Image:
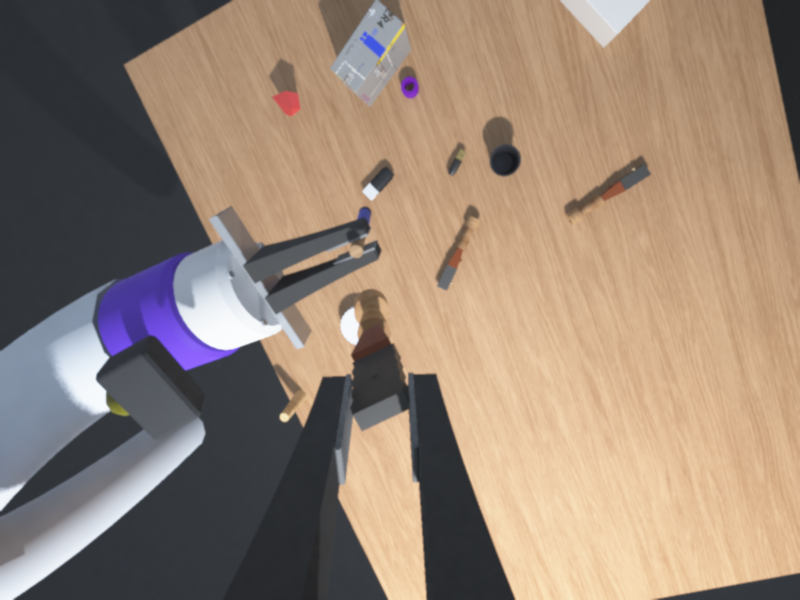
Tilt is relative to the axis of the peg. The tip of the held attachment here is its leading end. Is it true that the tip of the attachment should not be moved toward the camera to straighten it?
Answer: No
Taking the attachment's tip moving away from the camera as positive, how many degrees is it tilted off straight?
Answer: 12°
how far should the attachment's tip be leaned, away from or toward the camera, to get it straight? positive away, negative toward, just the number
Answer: -12°
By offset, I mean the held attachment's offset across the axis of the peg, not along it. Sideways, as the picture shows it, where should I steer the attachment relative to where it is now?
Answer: Further left
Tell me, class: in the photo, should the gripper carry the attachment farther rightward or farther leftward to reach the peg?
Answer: It should carry it farther leftward.
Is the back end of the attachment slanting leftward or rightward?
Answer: It slants rightward.
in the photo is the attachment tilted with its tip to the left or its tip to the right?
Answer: left
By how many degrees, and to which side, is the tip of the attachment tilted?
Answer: 2° to the left
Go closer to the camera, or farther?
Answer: Closer.
